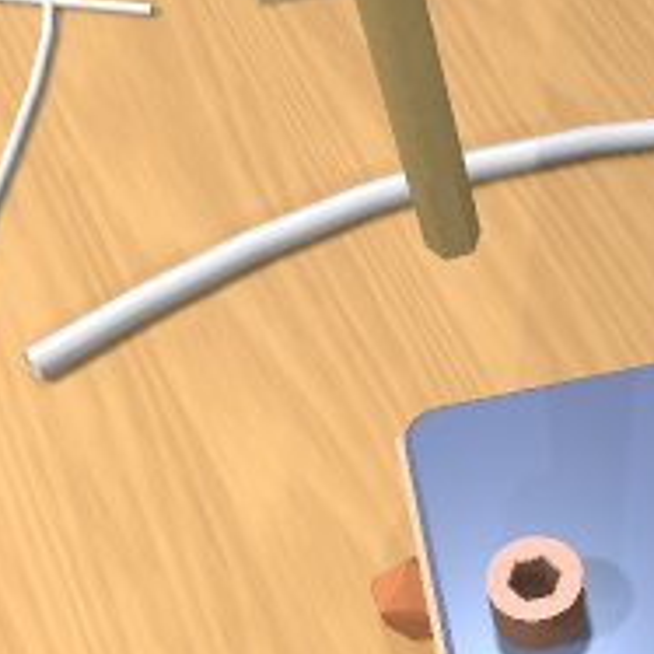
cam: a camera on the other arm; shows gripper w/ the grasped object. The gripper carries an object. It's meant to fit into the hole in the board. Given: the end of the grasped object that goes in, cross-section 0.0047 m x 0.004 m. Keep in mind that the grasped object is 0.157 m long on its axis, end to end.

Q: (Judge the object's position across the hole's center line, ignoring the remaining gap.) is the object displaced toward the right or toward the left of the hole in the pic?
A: toward the left
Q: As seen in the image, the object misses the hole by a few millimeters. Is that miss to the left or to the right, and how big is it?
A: To the left, 2.5 mm
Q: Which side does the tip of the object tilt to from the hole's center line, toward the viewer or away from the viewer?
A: Away
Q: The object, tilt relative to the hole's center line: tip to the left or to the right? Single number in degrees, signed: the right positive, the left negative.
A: 3
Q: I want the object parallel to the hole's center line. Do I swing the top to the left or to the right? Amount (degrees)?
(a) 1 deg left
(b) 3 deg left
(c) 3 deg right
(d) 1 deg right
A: c
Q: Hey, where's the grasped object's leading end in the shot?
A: x=453, y=240
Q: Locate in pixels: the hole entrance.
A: x=534, y=577
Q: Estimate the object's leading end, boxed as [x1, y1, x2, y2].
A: [426, 219, 480, 262]
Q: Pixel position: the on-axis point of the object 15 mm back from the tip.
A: x=421, y=116
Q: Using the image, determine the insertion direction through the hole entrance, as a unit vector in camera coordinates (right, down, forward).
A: [-0.03, 0.59, 0.81]
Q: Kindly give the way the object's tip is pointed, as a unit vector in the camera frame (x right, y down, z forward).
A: [0.01, 0.53, 0.85]
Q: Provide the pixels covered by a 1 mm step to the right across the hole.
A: 9.5
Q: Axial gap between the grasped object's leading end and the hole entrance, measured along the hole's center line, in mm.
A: 54.4 mm
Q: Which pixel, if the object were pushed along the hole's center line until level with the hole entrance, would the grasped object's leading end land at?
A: x=511, y=582
